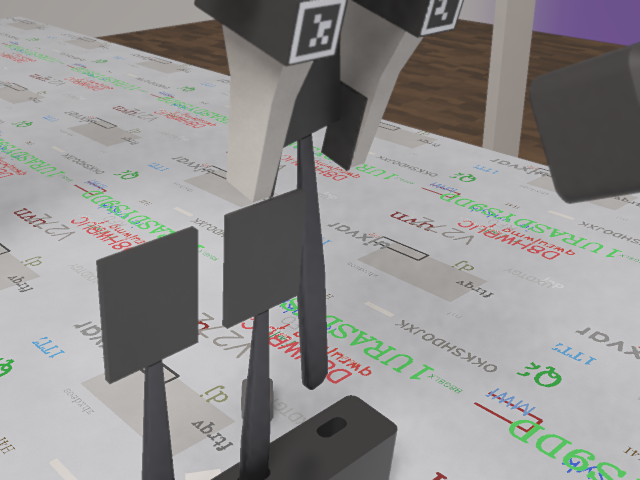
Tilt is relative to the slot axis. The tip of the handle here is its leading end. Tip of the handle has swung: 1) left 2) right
2
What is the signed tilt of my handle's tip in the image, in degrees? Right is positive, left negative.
5°
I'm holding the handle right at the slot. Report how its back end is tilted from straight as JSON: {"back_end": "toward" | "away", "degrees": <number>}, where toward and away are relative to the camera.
{"back_end": "toward", "degrees": 7}
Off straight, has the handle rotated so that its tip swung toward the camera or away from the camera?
Away from the camera
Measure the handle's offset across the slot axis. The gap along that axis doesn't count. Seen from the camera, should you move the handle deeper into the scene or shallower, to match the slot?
Shallower
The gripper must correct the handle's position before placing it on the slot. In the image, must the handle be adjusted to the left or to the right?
To the right
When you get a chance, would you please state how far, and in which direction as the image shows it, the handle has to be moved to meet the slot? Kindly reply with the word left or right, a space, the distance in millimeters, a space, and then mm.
right 8.2 mm
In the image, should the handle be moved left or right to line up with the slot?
Right
